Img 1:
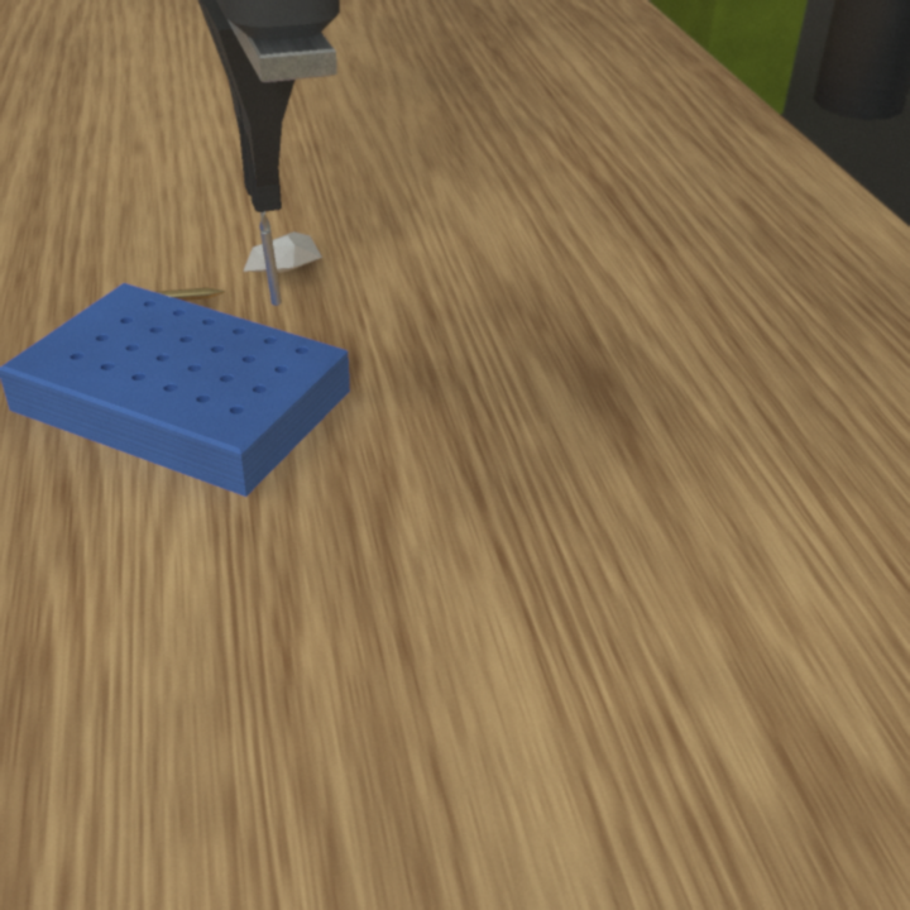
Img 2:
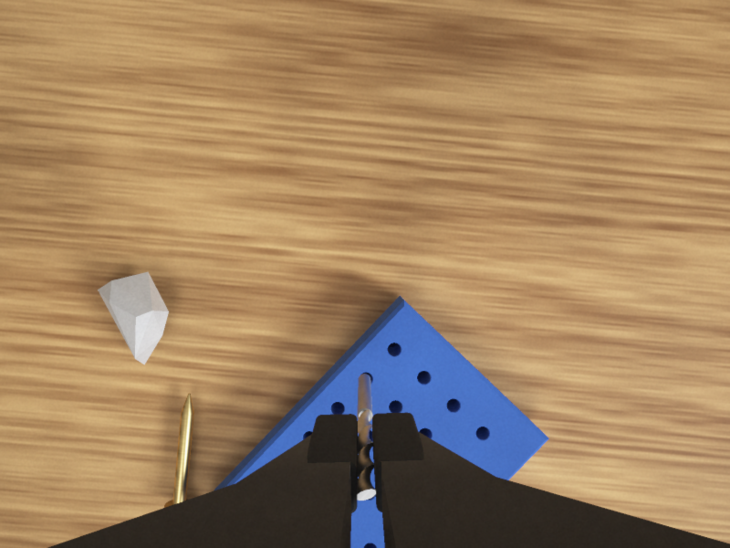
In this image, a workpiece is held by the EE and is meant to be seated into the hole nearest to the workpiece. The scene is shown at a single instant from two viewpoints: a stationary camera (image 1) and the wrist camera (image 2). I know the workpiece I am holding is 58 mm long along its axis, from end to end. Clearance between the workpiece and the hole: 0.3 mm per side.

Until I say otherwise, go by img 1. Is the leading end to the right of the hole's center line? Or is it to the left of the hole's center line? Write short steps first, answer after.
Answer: Leading end at (276, 303), hole at (270, 340)
Gap along the axis ≈ 13.2 mm
Pushed straight in, it lands at (279, 338)
Its miss has a component of 9.7 px right
Scale that way ≈ 3.07 px/mm
Offset = 9.7 / 3.07 = 3.2 mm
Final answer: Right

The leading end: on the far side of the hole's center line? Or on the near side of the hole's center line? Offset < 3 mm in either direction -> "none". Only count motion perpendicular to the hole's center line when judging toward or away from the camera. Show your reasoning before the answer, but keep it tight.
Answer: Img 1: leading end at (276, 303), hole at (270, 340)
Img 2: leading end at (364, 379), hole at (365, 379)
Let g be the gap along the axis, d the offset away from img 1's camera, and s the offset to the right in img 1
s ≈ 3.2 mm
In img 1 it looks 11.6 mm out along the axis: 0.84 g + 0.54 d = 11.6
In img 2 it looks -0.4 mm across the axis (right is positive): -0.99 d + 0.17 s = -0.4
Solving: g = 13.2 mm, d = 1.0 mm
Final answer: none

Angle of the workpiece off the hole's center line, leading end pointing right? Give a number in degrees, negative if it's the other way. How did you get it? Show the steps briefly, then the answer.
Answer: Leading end at (276, 303)
30 mm back along its center line: (263, 219)
If it were straight, that would be at (269, 218)
The difference has a component of 5.6 px left
At about 3.32 px/mm, that's 5.6 / 3.32 = 1.7 mm
Its back end leans asin(1.7 / 30) = 3° that way, so its leading end points right
Final answer: 3

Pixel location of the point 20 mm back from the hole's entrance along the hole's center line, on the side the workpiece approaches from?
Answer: (265, 287)

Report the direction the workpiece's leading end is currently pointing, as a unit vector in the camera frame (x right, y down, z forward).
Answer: [0.03, 0.77, 0.64]

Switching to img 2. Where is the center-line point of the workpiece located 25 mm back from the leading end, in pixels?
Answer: (364, 414)

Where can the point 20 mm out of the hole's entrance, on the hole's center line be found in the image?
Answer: (366, 398)

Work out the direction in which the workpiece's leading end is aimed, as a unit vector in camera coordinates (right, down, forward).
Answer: [-0.01, -0.10, 1.00]

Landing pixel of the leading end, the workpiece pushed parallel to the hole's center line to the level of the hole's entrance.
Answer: (364, 368)

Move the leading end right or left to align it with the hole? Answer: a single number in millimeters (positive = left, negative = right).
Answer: -0.5
